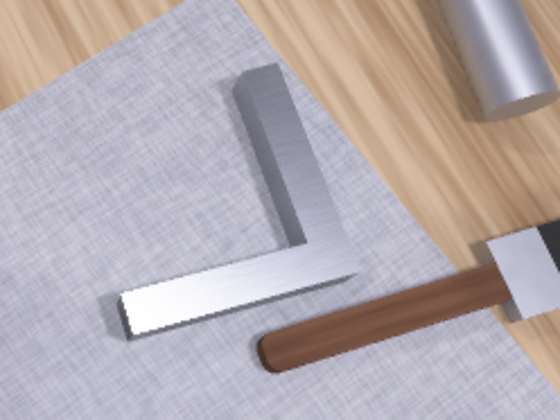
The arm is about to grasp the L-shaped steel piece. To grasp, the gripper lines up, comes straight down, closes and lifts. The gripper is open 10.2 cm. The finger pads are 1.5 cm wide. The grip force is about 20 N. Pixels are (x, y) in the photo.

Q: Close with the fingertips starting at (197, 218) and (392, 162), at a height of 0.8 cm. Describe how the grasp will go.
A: It's held firmly, and lifts cleanly.
